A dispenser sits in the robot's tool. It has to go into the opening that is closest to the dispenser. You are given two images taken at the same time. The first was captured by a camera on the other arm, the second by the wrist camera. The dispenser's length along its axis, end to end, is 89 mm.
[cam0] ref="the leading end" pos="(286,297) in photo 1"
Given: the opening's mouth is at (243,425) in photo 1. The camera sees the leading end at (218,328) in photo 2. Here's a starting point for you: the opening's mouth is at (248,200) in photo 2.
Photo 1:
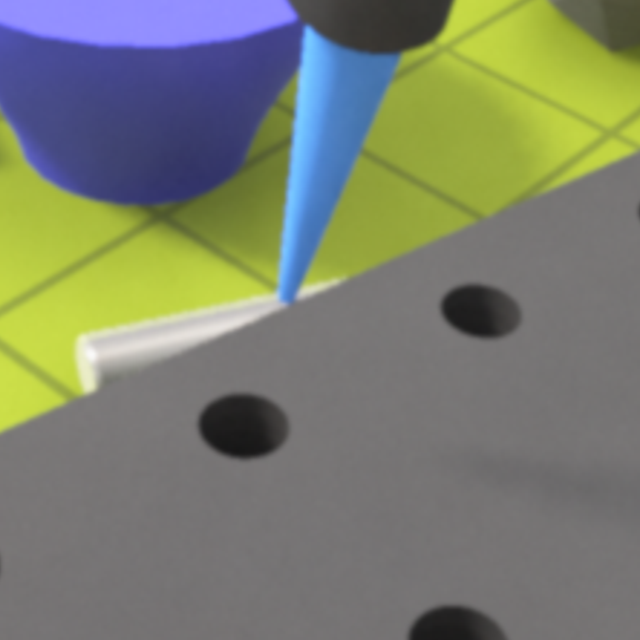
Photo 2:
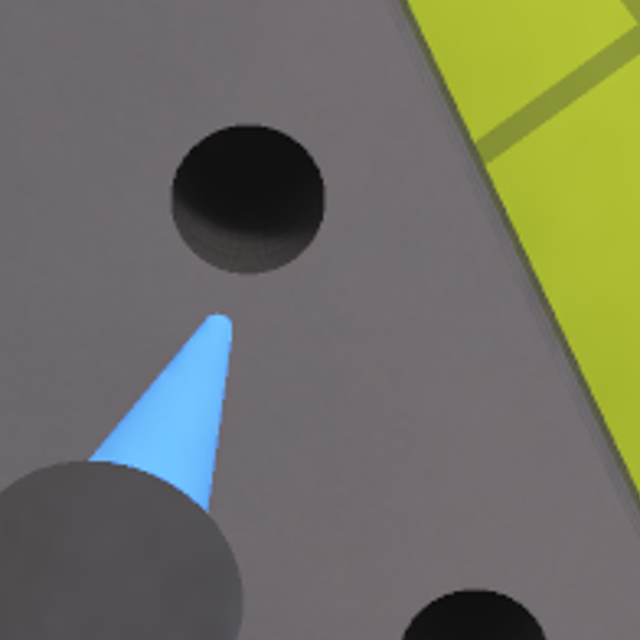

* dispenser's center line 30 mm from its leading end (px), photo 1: (344,76)
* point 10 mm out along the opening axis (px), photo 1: (247,365)
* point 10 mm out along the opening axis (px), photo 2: (248,233)
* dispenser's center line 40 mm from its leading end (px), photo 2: (95,604)
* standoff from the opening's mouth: 22 mm
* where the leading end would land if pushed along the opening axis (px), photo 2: (220,245)
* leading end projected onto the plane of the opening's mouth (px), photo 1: (274,434)

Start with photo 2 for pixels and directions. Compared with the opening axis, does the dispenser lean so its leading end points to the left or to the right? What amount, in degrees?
right, 8°

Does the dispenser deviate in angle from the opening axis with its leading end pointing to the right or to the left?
right

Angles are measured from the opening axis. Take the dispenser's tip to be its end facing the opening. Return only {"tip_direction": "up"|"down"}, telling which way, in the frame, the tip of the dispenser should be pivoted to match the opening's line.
{"tip_direction": "down"}

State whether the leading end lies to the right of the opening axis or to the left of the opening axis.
left

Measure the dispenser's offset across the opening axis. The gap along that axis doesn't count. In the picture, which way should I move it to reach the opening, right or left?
right

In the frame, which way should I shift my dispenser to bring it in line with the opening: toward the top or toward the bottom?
top

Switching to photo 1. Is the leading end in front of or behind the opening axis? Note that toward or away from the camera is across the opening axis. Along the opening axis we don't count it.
in front

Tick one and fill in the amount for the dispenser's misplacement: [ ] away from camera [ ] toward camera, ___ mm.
Toward camera, 1 mm
